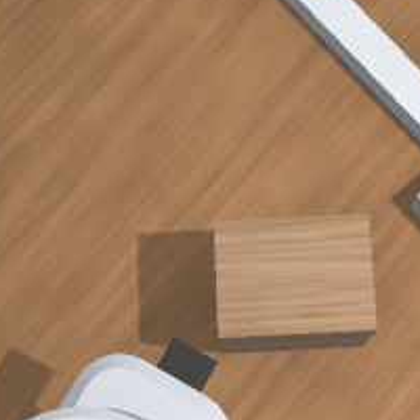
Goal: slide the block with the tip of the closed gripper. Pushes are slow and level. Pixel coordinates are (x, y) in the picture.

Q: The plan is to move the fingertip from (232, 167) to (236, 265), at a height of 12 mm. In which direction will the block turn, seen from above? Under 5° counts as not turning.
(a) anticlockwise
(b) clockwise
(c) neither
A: a
